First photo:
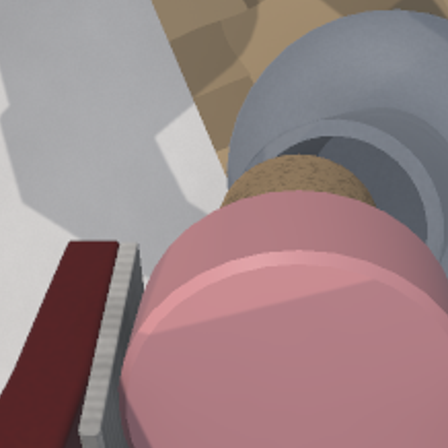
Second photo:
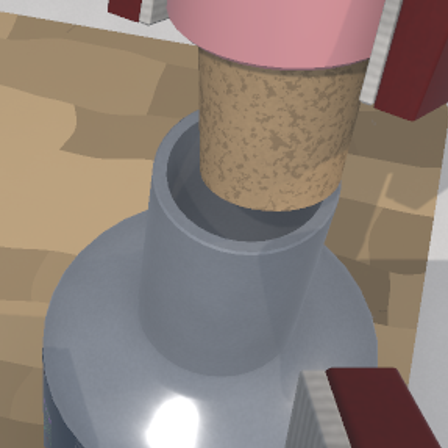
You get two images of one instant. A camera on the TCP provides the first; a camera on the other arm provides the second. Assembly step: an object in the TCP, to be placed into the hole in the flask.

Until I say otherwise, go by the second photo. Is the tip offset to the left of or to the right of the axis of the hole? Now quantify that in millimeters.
right, 3.8 mm
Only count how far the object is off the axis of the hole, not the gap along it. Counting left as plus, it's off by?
-3.8 mm
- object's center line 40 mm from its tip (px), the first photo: x=298, y=384
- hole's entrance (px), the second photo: x=246, y=174
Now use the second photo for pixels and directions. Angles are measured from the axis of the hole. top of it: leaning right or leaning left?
left
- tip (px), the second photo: x=270, y=169
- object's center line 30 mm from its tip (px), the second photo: x=289, y=8
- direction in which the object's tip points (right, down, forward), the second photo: [0.06, 0.71, 0.70]
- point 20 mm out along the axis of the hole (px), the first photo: x=304, y=254
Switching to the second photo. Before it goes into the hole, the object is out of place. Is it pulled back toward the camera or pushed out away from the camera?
Pulled back
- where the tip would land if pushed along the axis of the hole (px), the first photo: x=306, y=225
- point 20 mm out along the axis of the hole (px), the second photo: x=262, y=101
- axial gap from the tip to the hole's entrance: 5.4 mm
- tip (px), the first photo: x=298, y=231
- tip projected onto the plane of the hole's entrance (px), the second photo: x=265, y=188
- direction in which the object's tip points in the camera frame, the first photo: [0.00, -0.46, 0.89]
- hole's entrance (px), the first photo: x=334, y=229
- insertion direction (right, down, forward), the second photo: [0.06, 0.43, 0.90]
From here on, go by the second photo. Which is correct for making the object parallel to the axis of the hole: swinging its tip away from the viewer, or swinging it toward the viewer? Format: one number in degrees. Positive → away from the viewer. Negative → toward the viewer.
+19
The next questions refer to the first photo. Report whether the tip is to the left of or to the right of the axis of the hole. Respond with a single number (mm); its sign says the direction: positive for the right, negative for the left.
-4.3
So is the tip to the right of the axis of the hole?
no
